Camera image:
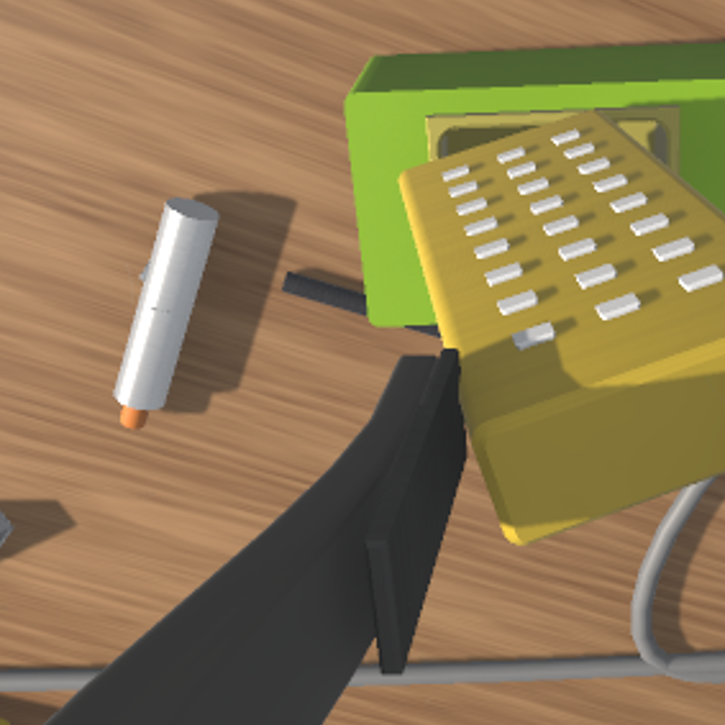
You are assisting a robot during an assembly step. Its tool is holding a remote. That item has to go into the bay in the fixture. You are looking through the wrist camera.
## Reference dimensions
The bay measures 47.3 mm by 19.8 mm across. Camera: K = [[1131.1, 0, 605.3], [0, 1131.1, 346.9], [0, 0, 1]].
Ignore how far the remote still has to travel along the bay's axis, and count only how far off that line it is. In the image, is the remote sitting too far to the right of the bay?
No
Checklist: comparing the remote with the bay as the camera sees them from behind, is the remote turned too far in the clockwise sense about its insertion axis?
No
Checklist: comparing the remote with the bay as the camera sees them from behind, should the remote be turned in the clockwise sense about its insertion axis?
Yes
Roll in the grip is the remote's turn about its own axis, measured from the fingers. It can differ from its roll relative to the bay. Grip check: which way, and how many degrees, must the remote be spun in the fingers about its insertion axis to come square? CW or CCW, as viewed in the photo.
CW 14°
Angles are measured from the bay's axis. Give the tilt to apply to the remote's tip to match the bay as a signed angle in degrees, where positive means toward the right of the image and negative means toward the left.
+8°
